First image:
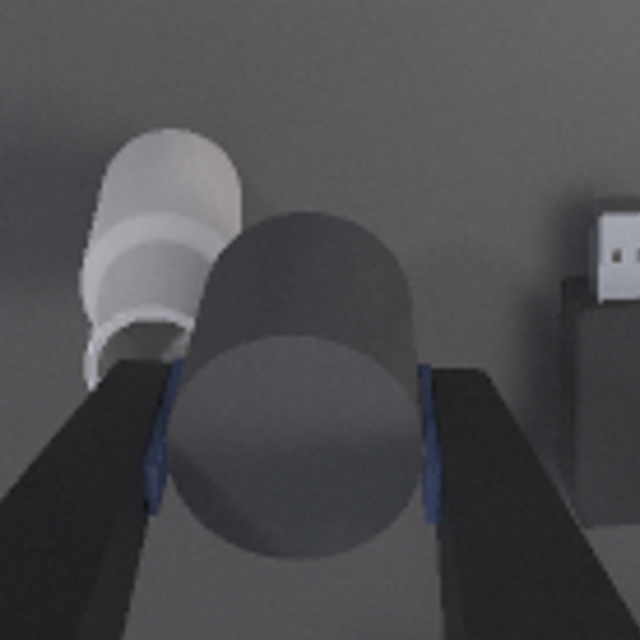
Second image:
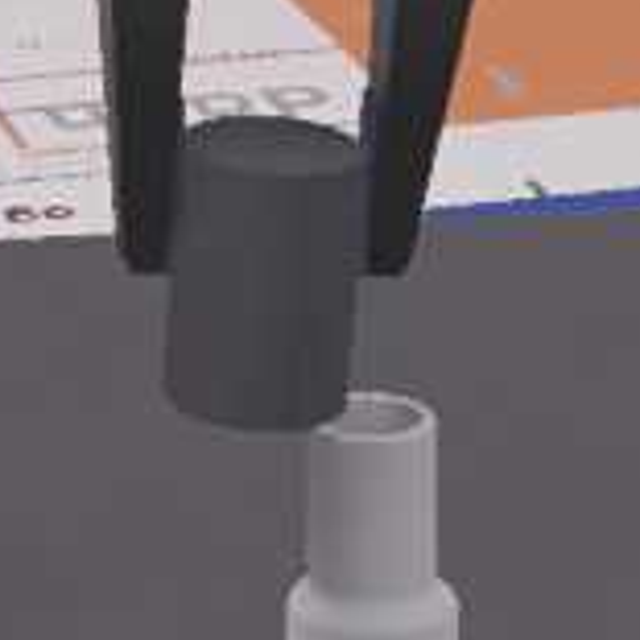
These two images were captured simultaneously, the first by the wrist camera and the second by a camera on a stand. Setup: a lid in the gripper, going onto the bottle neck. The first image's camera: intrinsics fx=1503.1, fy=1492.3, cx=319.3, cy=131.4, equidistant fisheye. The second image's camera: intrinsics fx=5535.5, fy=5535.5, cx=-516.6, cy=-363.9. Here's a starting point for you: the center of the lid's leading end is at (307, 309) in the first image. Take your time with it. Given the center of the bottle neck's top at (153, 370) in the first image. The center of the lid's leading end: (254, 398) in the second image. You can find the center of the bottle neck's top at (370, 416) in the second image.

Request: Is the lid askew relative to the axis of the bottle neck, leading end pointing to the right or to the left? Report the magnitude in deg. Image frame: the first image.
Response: 5° right

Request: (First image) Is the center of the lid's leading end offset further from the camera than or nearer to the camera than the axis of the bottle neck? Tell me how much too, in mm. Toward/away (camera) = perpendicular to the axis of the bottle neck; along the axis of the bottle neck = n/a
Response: 9 mm nearer

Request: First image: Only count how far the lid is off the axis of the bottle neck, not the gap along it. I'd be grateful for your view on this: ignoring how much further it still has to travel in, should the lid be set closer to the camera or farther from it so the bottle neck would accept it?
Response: farther
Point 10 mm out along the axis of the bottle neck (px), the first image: (149, 417)
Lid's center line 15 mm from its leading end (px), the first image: (300, 379)
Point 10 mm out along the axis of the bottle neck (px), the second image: (369, 326)
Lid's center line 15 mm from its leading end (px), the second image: (264, 261)
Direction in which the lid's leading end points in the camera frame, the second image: [-0.04, 0.97, 0.23]
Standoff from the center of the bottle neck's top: 7 mm
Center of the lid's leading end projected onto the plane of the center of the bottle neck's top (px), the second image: (255, 459)
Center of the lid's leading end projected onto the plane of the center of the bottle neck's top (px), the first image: (303, 281)

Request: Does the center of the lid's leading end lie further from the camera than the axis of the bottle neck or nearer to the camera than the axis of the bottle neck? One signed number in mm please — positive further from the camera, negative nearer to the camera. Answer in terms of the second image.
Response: -12

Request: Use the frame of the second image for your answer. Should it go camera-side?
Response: No.
